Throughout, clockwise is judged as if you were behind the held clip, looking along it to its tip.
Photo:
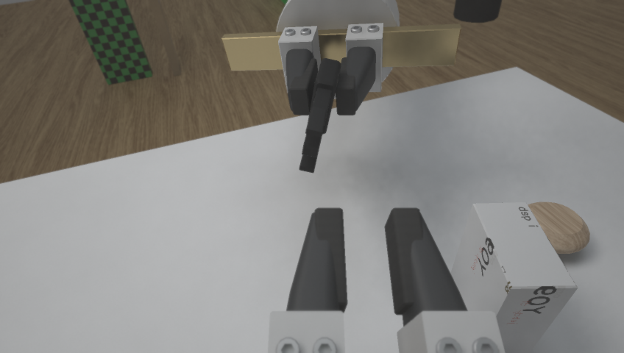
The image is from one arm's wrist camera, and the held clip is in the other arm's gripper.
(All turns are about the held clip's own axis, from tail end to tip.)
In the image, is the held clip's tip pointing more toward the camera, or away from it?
toward
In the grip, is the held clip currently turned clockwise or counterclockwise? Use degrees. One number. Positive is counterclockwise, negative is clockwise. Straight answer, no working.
15
